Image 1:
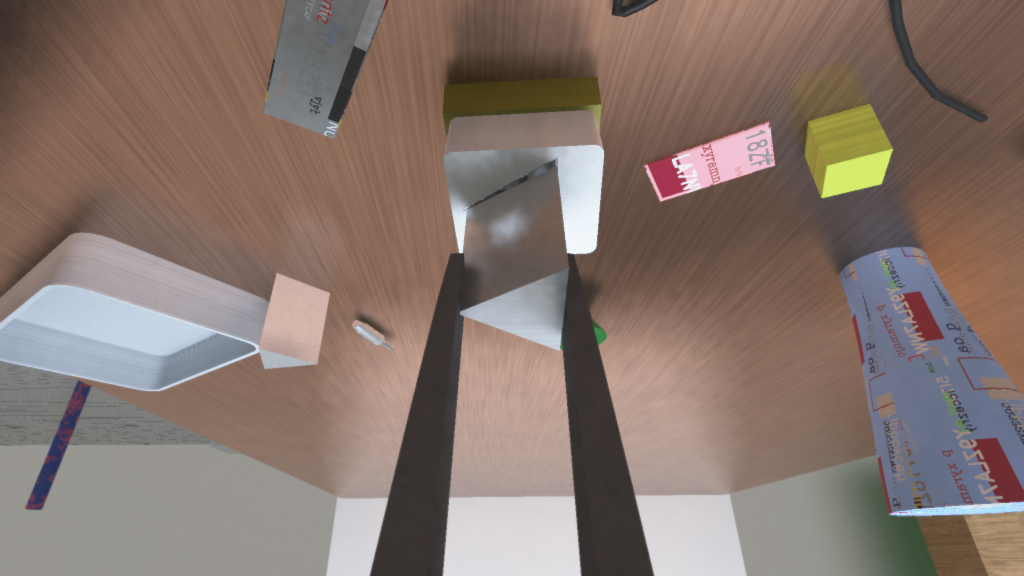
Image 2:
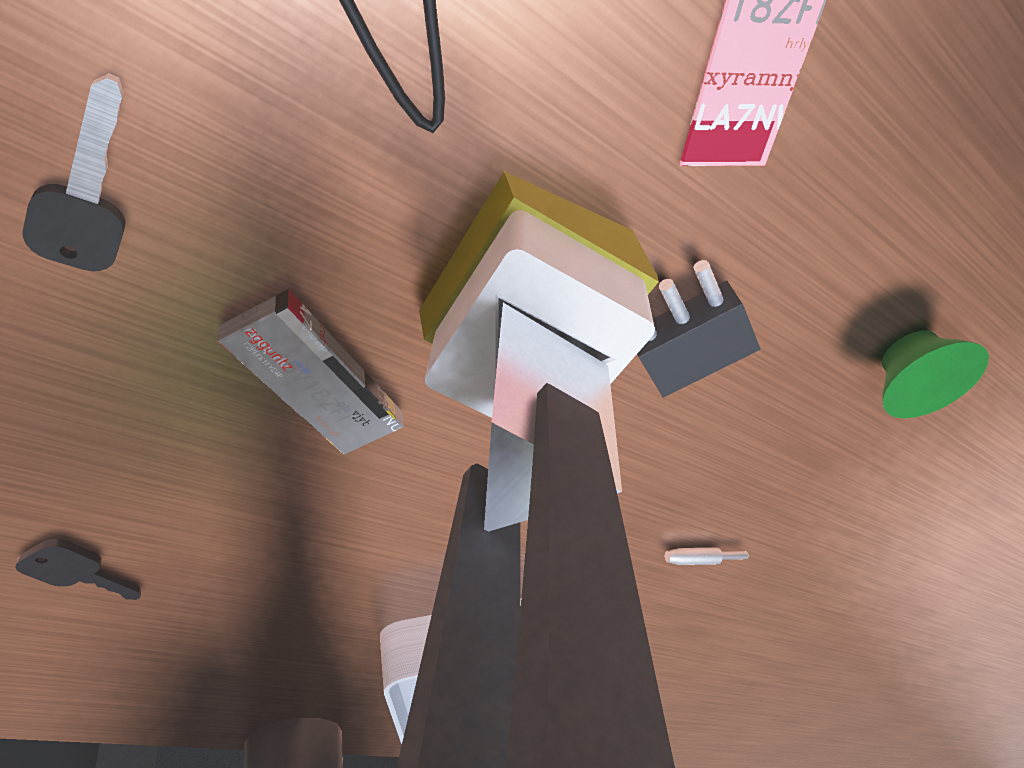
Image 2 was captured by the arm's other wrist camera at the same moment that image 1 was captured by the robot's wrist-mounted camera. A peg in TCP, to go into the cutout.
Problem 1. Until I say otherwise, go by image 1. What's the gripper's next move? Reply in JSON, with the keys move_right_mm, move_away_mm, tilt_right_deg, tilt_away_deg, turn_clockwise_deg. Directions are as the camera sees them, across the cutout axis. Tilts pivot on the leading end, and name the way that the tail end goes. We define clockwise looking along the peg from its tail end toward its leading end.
{"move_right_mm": 0.2, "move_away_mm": -0.1, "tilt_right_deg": 0, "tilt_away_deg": 0, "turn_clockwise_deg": -3}
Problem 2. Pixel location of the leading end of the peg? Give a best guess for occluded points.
[524, 209]
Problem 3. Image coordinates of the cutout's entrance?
[525, 207]
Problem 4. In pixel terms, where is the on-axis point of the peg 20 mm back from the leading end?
[526, 249]
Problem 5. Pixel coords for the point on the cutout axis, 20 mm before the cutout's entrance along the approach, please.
[526, 247]
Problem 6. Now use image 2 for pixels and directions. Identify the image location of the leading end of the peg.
[535, 359]
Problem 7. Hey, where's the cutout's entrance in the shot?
[535, 356]
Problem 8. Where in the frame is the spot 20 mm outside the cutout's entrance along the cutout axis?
[534, 404]
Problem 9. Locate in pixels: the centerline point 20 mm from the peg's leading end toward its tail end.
[534, 408]
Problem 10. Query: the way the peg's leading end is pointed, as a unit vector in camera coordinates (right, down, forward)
[0.04, -0.61, 0.79]
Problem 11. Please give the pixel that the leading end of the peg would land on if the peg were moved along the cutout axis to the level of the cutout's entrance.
[535, 357]
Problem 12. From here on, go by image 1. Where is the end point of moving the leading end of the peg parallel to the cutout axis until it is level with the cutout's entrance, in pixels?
[524, 207]
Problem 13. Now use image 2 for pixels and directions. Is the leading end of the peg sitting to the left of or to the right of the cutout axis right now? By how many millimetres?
0 mm
